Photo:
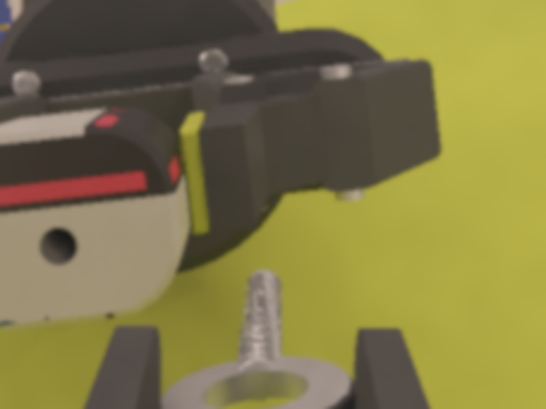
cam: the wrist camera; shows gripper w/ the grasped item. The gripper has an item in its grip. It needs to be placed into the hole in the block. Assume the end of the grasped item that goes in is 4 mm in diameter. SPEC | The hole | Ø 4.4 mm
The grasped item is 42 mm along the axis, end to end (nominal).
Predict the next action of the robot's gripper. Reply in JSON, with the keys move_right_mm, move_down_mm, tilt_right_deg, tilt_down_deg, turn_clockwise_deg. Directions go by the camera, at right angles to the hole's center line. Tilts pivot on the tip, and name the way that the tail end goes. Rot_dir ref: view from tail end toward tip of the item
{"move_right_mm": -23.5, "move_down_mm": -3.1, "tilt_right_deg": 1, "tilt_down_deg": -2, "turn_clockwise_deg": 0}

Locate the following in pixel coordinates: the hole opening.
(58, 246)

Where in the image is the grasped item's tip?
(264, 286)

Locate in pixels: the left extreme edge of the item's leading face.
(246, 286)

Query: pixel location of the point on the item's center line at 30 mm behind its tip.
(258, 385)

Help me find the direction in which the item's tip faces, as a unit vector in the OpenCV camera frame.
[0.03, -0.07, 1.00]

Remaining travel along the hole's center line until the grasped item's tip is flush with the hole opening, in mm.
Hard to tell when looking along the axis: roughly 0 to 15 mm. A look from the side would help.

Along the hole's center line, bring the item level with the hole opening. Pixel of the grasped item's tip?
(264, 274)

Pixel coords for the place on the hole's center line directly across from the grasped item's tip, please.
(49, 257)

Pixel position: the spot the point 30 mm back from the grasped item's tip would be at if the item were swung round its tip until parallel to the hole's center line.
(265, 371)
